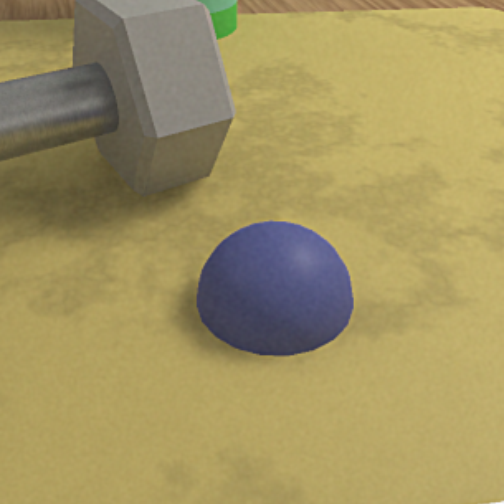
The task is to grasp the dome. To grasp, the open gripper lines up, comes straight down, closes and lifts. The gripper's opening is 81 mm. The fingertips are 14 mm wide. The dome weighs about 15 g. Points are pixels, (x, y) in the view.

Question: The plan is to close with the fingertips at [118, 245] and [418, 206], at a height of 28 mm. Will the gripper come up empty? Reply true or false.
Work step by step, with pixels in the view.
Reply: Way in: clear.
Between the pads: nothing. They close 6 mm short of it.
Answer: true
